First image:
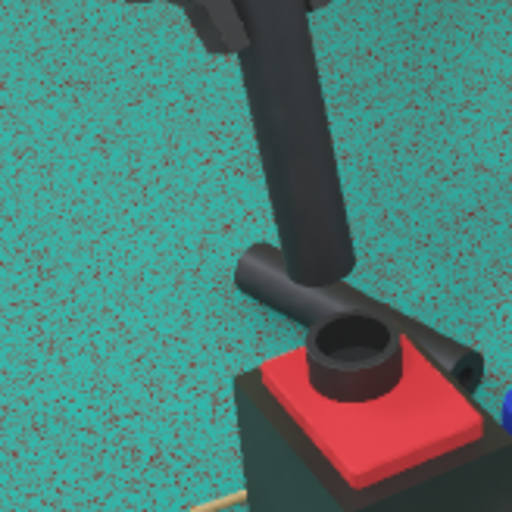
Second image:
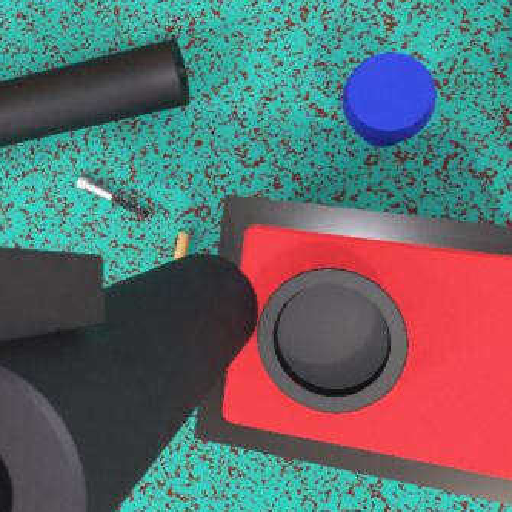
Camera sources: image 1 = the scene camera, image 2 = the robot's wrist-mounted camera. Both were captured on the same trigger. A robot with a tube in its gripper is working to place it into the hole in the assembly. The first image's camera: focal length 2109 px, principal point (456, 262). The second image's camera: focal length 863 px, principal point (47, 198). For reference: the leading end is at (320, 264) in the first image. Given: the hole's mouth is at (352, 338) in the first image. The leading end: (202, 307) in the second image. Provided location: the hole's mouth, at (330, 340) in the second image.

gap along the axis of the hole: 12.0 mm

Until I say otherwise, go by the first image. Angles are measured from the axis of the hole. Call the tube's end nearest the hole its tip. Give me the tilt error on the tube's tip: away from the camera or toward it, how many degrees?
Away from the camera, 2°
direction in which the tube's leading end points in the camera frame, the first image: [0.12, 0.78, 0.62]
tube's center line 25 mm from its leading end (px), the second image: (177, 326)
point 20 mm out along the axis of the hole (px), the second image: (328, 347)
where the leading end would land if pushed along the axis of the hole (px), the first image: (323, 294)

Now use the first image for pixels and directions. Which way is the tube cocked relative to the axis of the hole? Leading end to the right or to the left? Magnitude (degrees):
5° right

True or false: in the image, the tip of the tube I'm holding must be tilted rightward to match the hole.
False
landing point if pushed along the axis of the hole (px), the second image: (211, 305)

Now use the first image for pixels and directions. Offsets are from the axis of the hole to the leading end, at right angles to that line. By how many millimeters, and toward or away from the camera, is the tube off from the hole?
24.5 mm away from the camera.

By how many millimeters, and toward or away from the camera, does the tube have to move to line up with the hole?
24.5 mm toward the camera.
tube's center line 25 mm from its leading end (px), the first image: (307, 203)
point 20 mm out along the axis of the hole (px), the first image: (348, 287)
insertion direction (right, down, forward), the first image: [0.03, 0.81, 0.59]

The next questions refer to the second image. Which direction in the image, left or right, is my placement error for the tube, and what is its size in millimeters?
Left, 24.9 mm
